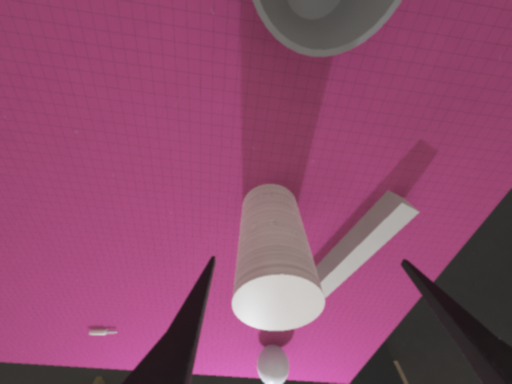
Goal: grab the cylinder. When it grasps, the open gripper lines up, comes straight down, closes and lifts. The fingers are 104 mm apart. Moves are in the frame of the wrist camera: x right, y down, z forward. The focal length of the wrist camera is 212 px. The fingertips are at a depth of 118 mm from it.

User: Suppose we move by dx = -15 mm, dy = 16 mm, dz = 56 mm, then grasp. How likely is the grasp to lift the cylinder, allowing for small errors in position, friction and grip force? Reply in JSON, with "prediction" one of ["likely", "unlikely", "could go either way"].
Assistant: {"prediction": "likely"}

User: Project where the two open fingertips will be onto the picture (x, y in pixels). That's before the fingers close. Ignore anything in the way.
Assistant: [210, 256] and [337, 258]

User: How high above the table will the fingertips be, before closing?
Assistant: 68 mm

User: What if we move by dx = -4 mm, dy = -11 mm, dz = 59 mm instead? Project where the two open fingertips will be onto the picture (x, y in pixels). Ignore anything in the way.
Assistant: [224, 222] and [348, 225]

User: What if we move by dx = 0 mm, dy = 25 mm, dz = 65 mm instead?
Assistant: [229, 263] and [350, 265]

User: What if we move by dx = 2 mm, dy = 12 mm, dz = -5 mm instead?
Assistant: [217, 284] and [411, 287]

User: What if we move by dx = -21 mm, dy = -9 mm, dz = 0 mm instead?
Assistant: [178, 241] and [364, 244]

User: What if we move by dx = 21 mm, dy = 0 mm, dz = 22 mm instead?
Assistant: [253, 248] and [410, 250]

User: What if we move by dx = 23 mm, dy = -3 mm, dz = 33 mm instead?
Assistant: [257, 240] and [402, 242]

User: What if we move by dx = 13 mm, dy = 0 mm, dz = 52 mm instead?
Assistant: [244, 238] and [373, 240]

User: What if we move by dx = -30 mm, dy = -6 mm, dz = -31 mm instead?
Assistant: [127, 267] and [380, 271]
